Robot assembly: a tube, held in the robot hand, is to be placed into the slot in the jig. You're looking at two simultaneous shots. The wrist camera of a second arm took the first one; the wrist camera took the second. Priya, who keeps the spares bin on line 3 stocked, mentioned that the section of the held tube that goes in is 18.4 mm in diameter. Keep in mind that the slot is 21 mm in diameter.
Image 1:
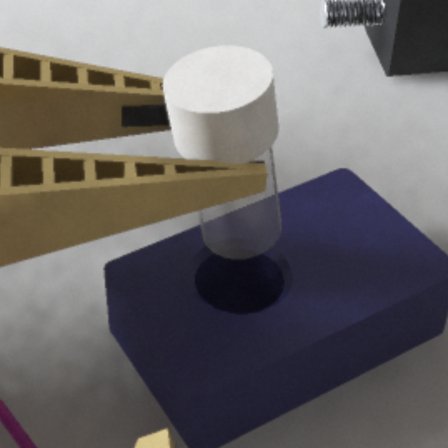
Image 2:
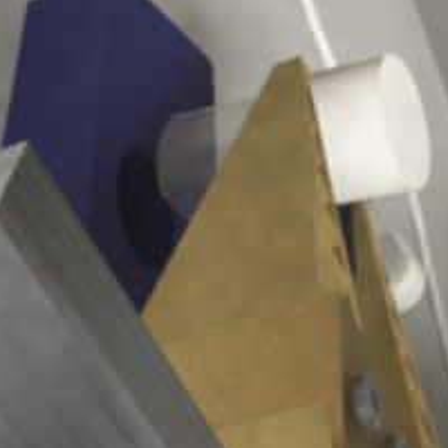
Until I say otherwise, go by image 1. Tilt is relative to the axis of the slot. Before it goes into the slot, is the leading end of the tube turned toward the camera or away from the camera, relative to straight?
away
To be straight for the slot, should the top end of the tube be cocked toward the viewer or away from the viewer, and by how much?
Away from the viewer, 3°
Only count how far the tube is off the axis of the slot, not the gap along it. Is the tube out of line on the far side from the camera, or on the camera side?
On the far side from the camera, 5.2 mm.
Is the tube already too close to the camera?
No
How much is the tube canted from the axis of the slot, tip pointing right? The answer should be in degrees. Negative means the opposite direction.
8
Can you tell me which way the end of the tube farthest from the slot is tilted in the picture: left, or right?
Left
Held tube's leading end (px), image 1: x=242, y=232
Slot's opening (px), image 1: x=239, y=274
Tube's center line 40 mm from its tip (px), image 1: x=220, y=95
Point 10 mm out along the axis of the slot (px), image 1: x=241, y=243
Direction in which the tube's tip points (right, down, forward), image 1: [0.17, 0.73, 0.66]
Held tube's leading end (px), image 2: x=182, y=166
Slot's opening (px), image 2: x=153, y=205
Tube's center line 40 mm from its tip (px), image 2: x=381, y=124
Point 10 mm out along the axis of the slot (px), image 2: x=200, y=189
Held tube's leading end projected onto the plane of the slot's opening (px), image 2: x=142, y=180
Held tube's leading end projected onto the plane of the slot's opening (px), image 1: x=241, y=258
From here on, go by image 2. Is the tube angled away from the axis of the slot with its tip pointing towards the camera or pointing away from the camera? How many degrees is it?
Away, 6°
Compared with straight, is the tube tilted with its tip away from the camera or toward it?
It's tilted with its tip away from the camera.
